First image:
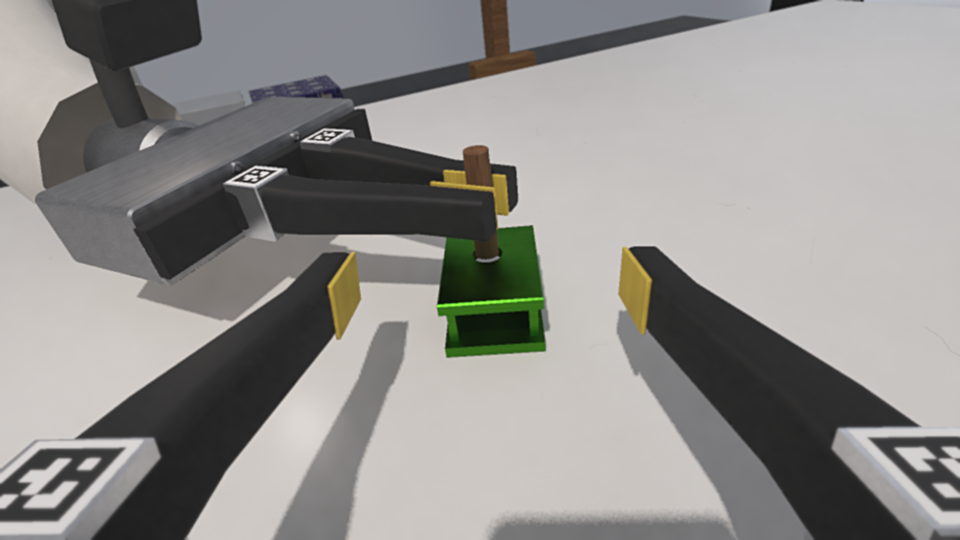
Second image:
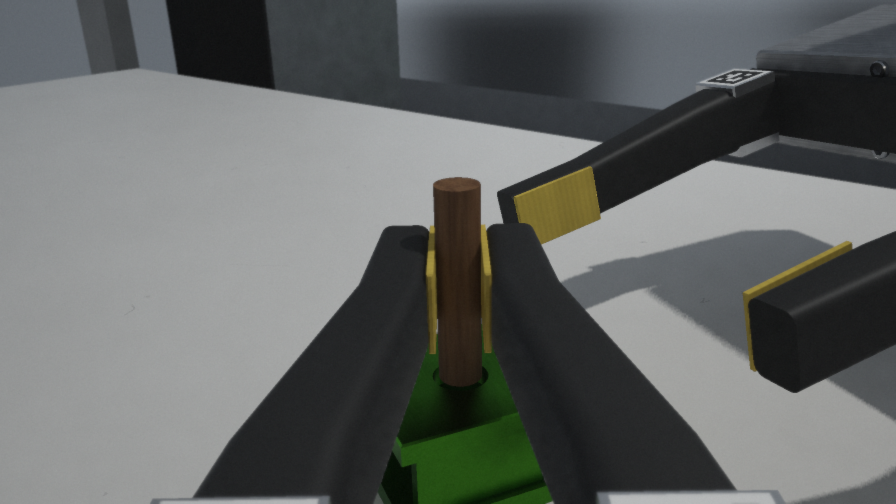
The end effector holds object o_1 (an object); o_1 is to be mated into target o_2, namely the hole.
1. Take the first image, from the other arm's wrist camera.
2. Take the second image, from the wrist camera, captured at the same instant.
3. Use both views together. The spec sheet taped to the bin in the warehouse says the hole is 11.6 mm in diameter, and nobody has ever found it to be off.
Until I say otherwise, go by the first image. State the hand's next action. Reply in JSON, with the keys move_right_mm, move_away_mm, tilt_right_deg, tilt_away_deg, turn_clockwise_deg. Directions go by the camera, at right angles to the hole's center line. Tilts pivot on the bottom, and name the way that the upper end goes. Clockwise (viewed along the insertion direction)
{"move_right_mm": 0.0, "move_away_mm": 0.0, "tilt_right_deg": 0, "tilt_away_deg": 0, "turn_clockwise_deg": 0}
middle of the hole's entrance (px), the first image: (487, 253)
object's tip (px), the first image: (487, 253)
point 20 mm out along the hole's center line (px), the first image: (481, 206)
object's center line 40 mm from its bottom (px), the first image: (475, 153)
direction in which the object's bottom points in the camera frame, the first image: [0.10, 0.82, 0.56]
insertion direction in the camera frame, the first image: [0.10, 0.82, 0.56]
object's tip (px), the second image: (460, 374)
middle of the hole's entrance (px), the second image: (460, 375)
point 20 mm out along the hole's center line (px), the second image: (458, 288)
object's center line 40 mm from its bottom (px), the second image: (456, 190)
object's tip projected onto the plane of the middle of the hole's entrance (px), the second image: (460, 375)
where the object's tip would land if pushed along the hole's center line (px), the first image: (487, 253)
